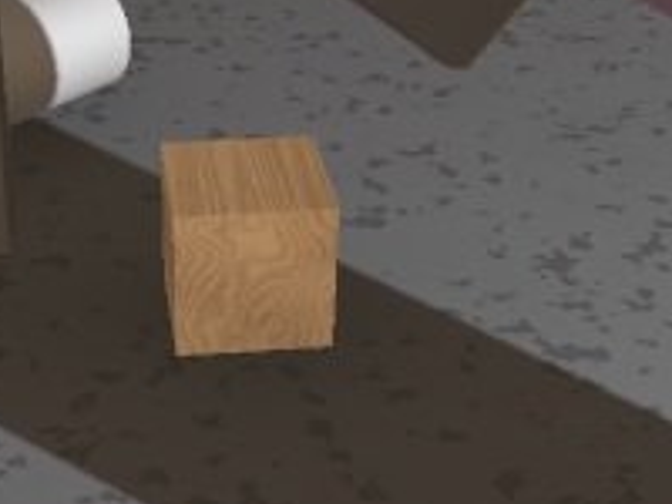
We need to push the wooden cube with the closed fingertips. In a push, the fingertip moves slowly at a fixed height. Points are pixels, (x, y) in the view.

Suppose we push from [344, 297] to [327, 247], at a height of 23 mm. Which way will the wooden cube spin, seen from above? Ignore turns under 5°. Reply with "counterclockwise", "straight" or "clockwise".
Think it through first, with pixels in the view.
In the view, it goes mostly up.
The center of mass is at [245, 243]. Projected to the push's height, it's at [245, 220].
The push's line passes right of the center of mass.
Pushing up, right of the center of mass, turns it counterclockwise.
Answer: counterclockwise
